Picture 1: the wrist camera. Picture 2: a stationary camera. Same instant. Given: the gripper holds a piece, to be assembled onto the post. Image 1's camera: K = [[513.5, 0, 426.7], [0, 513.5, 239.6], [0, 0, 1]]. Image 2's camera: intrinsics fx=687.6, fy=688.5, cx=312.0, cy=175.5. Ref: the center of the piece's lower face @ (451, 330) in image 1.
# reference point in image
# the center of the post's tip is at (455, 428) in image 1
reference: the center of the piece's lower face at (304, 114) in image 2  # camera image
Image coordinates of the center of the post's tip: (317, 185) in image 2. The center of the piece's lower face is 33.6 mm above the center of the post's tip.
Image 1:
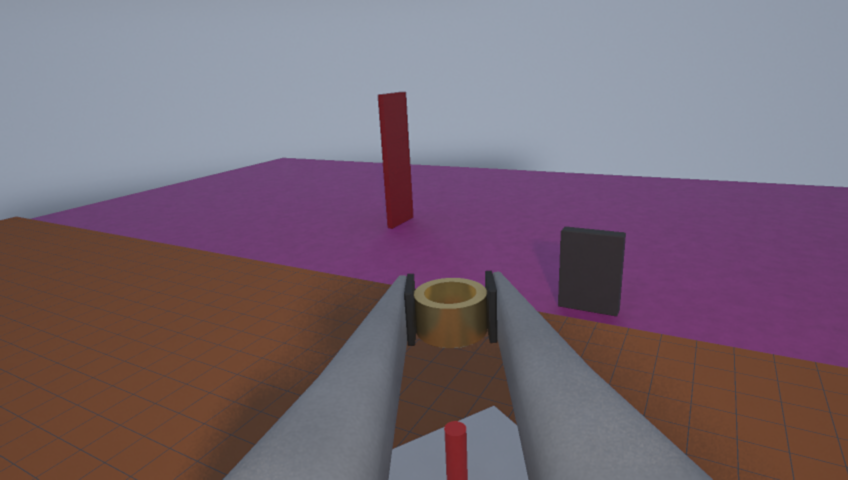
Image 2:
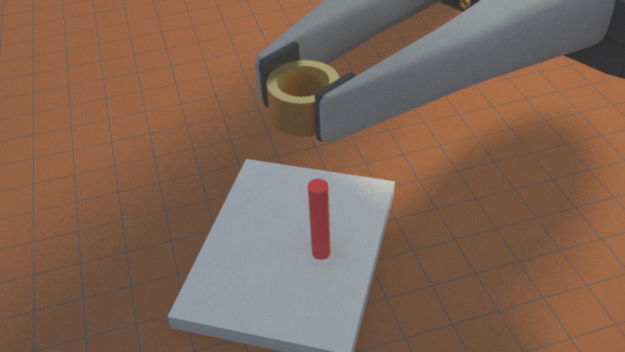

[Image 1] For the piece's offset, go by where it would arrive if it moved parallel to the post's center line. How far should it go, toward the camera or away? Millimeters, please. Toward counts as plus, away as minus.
+4.0 mm
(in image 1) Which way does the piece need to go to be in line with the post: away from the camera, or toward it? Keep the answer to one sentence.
It needs to go toward the camera.
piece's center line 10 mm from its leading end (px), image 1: (450, 301)
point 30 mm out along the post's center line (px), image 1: (452, 347)
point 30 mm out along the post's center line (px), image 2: (314, 118)
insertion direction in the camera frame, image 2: [0.04, 0.73, 0.68]
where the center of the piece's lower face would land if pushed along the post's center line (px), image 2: (309, 191)
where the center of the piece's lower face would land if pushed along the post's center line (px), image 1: (455, 420)
